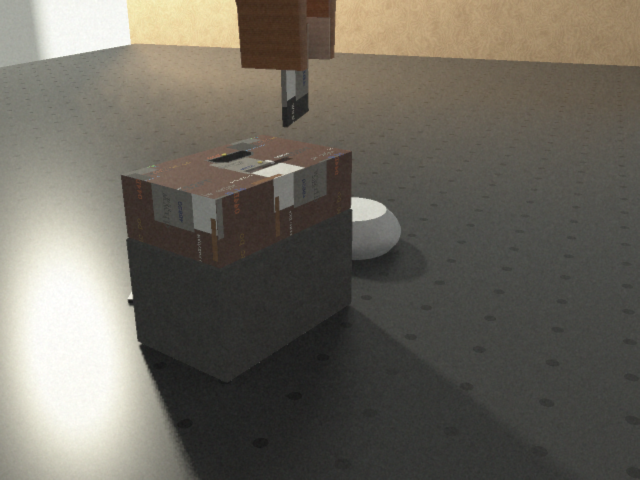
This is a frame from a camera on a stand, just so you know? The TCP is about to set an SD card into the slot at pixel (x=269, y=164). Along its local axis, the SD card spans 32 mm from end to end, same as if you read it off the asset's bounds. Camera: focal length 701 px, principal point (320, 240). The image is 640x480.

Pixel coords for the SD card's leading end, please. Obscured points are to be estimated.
(296, 119)

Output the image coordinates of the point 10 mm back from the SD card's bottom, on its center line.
(295, 93)

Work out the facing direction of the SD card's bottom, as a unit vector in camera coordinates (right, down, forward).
[0.01, 0.90, 0.43]

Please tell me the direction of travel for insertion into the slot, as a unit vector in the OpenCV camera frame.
[0.00, 0.93, 0.37]

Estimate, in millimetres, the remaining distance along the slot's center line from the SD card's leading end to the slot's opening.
18.0 mm

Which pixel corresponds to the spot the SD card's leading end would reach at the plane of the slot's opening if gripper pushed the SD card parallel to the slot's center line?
(296, 164)

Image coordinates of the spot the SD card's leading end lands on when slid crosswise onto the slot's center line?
(267, 119)

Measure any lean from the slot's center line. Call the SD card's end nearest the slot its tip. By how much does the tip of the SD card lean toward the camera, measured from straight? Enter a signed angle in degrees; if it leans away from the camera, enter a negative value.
-3.6°

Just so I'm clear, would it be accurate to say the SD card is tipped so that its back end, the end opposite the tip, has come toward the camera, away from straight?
Yes

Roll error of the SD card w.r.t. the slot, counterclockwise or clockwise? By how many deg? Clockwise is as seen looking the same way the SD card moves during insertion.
18.6° counterclockwise

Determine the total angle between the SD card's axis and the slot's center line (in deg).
3.6
